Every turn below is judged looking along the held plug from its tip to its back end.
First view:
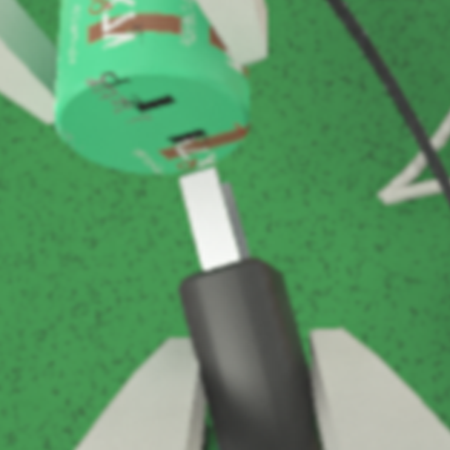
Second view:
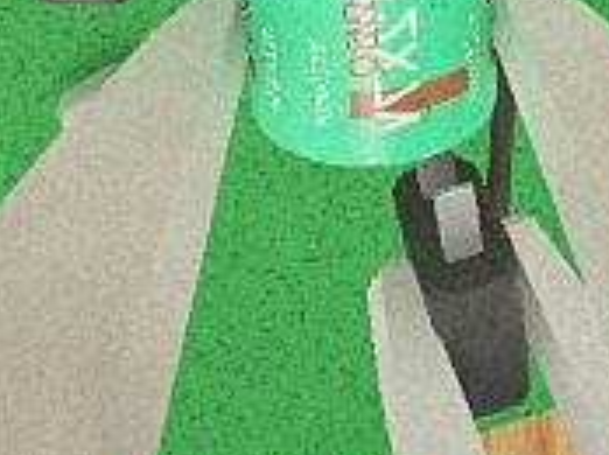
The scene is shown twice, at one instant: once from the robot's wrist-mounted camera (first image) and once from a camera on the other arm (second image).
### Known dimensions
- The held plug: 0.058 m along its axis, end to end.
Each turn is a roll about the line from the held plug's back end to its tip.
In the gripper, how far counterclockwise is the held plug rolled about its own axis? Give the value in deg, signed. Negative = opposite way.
-10
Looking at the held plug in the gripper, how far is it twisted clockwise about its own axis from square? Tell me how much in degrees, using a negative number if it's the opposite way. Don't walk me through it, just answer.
10
